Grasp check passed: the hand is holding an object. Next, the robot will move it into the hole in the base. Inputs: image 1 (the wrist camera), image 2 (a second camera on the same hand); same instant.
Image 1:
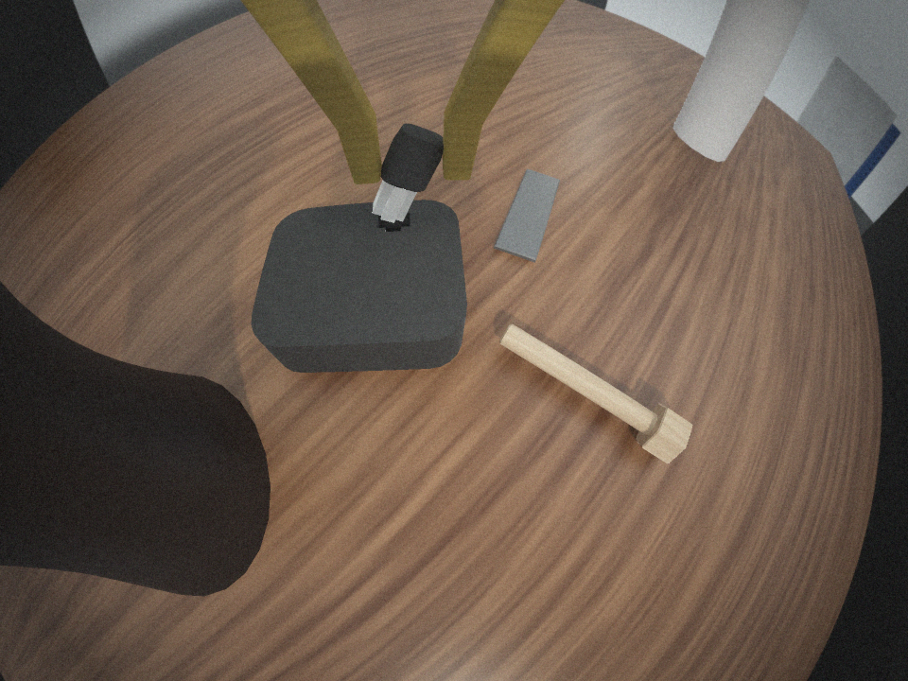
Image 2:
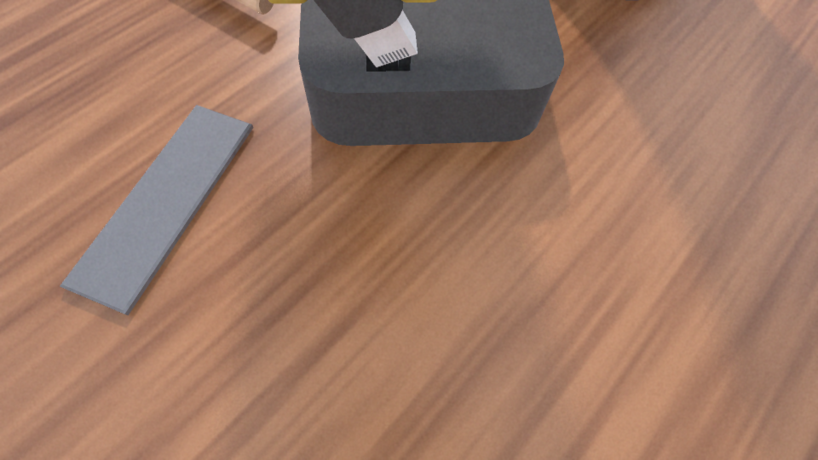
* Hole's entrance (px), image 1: x=393, y=220
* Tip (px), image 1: x=387, y=212
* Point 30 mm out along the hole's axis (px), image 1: x=385, y=154
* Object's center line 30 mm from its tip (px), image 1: x=419, y=143
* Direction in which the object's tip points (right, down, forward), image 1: [-0.44, 0.53, 0.73]
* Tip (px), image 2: x=396, y=50
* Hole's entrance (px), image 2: x=389, y=60
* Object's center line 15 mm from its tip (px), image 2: x=370, y=12
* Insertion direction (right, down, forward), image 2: [-0.04, 0.43, 0.90]
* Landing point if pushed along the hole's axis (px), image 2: x=395, y=61
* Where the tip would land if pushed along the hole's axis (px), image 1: x=388, y=219

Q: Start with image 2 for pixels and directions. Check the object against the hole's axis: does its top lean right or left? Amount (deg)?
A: Left, 23.8°

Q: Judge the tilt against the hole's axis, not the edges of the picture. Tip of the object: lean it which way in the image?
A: Left

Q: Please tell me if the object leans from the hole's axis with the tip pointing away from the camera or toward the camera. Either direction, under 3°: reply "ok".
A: Away
